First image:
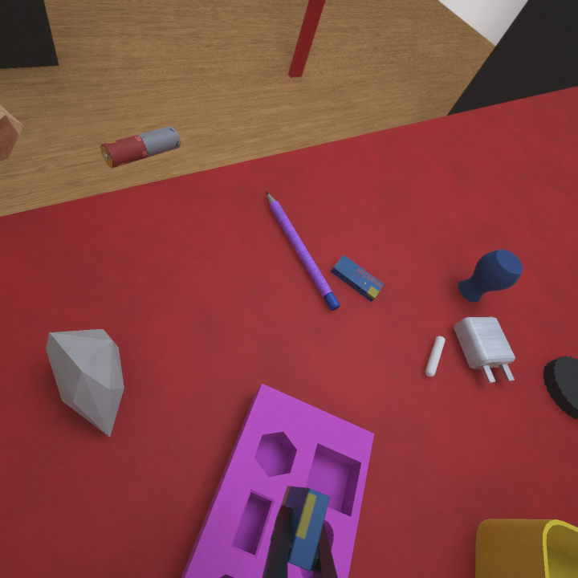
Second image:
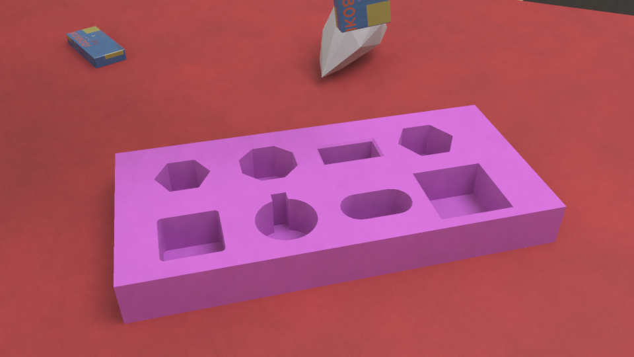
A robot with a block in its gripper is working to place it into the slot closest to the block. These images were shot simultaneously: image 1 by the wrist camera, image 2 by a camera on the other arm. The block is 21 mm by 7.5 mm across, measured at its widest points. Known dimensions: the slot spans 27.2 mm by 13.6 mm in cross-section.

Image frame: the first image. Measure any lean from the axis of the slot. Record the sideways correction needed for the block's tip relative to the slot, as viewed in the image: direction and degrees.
Left, 7°
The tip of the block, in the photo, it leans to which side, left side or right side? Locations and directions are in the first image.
right
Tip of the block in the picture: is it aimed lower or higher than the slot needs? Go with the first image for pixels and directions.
higher
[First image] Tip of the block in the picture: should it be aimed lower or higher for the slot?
lower
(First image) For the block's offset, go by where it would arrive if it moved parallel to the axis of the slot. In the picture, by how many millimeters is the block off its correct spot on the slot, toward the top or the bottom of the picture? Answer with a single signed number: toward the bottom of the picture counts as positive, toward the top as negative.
-3.5 mm
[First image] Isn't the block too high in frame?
Yes
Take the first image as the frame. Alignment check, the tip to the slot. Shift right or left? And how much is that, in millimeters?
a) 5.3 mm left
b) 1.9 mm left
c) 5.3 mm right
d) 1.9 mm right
b
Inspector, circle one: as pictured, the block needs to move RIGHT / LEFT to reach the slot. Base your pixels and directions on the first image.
Left
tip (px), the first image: (286, 515)
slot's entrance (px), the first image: (253, 522)
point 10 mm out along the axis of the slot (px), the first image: (257, 522)
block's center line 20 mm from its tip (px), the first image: (294, 519)
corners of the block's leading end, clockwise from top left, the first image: (287, 485), (302, 492), (286, 546), (270, 539)
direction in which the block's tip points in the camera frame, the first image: [-0.16, 0.46, 0.87]
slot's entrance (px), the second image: (349, 150)
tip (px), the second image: (363, 25)
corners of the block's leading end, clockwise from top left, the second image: (336, 27), (385, 17), (391, 22), (341, 33)
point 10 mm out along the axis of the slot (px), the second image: (349, 132)
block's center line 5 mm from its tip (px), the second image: (362, 13)
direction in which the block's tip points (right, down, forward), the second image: [0.13, 0.82, 0.55]
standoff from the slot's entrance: 62.0 mm
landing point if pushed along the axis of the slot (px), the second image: (357, 150)
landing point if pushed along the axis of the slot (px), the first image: (256, 515)
